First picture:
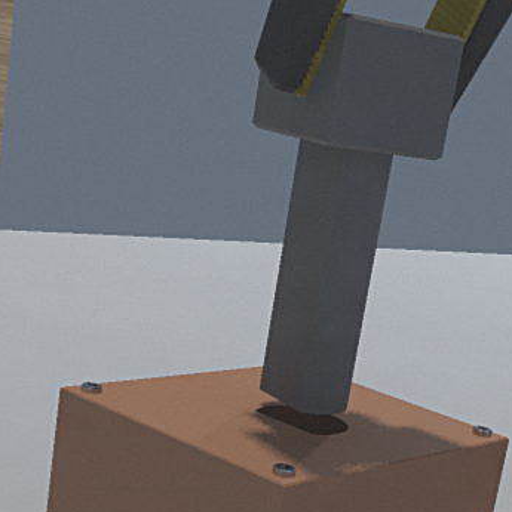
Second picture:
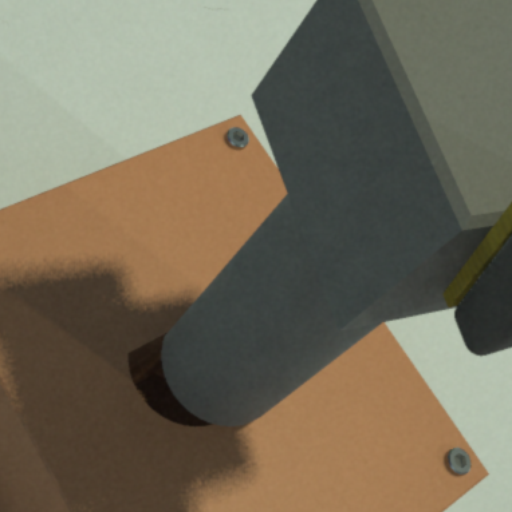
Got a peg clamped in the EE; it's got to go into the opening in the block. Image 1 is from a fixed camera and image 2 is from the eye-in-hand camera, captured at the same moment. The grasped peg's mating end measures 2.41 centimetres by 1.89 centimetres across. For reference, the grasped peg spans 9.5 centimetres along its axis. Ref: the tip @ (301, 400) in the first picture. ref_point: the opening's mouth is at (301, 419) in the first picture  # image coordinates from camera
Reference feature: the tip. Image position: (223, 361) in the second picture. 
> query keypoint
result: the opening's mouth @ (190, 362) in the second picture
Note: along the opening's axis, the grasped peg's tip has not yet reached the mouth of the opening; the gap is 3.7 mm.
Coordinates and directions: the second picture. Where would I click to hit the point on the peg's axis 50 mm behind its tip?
(344, 245)
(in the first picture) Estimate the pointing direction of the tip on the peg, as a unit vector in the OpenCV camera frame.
[-0.17, 0.95, 0.28]
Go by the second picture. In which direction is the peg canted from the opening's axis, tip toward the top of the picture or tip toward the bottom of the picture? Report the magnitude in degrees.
up, 0.4°
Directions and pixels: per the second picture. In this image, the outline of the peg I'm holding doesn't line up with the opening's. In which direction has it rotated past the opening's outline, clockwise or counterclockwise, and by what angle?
Clockwise, 16.2°.
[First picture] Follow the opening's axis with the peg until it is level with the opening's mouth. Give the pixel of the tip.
(298, 414)
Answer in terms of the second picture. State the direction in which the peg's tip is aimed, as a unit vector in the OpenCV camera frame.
[-0.36, 0.52, 0.77]
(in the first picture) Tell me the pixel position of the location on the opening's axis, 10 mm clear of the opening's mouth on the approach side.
(307, 382)
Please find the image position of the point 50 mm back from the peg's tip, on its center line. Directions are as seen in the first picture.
(334, 207)
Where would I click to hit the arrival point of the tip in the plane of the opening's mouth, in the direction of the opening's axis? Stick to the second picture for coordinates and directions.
(216, 368)
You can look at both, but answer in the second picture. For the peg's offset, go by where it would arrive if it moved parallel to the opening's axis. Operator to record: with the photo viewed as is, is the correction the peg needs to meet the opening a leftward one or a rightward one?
Leftward
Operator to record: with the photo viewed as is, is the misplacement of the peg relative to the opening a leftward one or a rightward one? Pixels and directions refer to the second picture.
Rightward
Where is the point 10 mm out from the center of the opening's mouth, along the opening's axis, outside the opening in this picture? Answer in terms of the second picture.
(208, 342)
